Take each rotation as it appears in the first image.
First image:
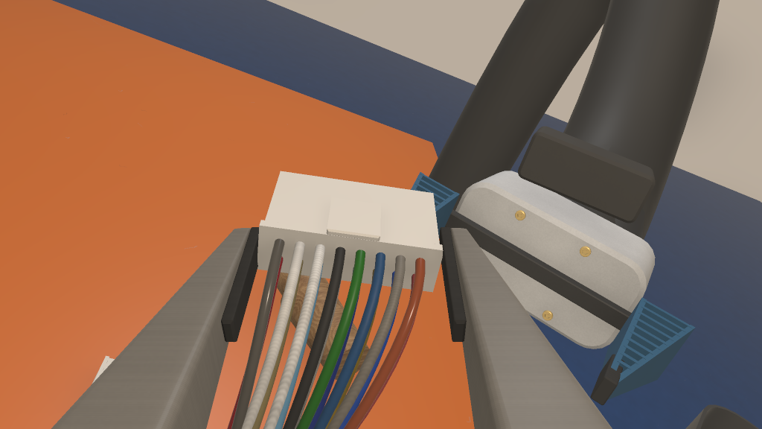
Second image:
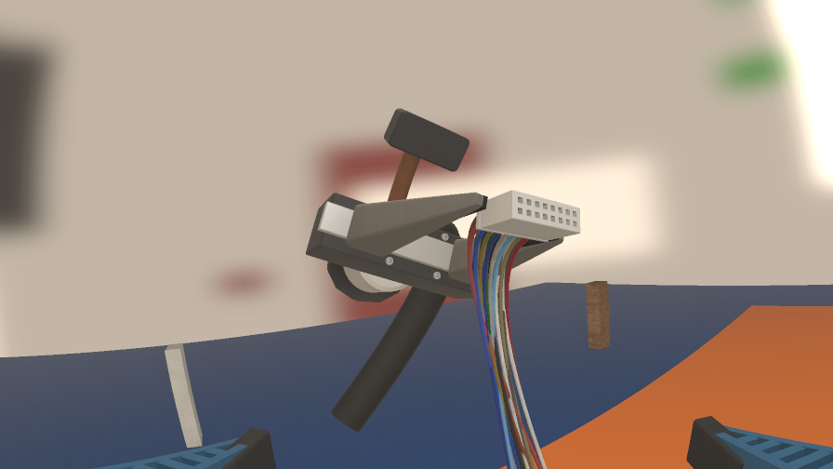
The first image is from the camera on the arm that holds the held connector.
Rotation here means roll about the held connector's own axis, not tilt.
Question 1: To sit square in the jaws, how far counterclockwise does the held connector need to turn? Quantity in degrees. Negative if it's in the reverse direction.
9

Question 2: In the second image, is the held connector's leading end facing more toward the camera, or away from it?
toward
